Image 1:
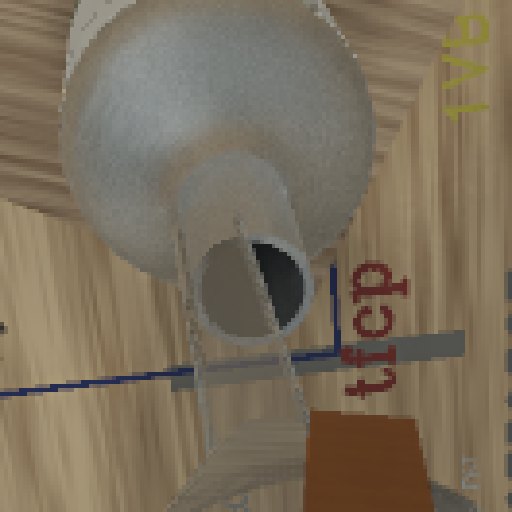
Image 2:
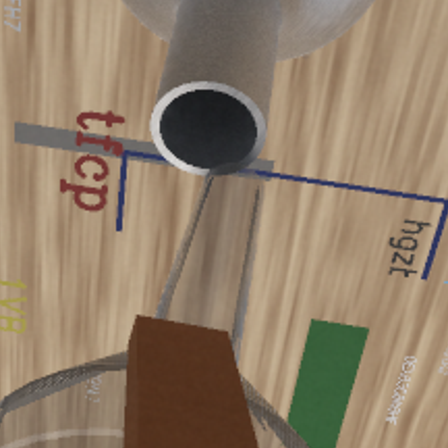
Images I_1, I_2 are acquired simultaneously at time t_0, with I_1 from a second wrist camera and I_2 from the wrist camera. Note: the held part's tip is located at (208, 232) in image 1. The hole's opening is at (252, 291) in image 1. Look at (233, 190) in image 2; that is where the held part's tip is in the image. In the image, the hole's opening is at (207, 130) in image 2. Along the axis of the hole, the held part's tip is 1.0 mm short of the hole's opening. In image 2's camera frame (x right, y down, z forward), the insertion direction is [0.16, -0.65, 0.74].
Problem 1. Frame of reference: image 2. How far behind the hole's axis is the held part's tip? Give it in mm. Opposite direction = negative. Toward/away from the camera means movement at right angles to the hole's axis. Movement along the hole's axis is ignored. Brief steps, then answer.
Image 2: leading end at (233, 190), hole at (207, 130)
Image 1: leading end at (208, 232), hole at (252, 291)
Let g be the gap along the axis, d the offset away from image 2's camera, and s the offset to the right in image 2
s ≈ 5.5 mm
In image 2 it looks 8.7 mm out along the axis: 0.6 g + 0.8 d - 0.02 s = 8.7
In image 1 it looks -9.4 mm out along the axis: 0.43 g - 0.9 d - 0.11 s = -9.4
Solving: g = 1.0 mm, d = 10.3 mm
So: 10.3
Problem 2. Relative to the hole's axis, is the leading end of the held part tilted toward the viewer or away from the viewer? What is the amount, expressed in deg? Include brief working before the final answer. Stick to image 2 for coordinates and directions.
If it were straight, the held part would be seen about 39° from end-on
It's seen about 30° from end-on
Its back end leans 39 - 30 = 9° toward the viewer, so its leading end points away from the viewer
So: away, 9°
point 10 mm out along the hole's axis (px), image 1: (258, 321)
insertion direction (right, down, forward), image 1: [-0.14, -0.44, 0.89]
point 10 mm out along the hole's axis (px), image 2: (200, 170)
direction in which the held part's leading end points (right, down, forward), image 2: [0.20, -0.51, 0.84]
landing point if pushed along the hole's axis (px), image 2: (233, 187)
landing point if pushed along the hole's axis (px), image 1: (208, 229)
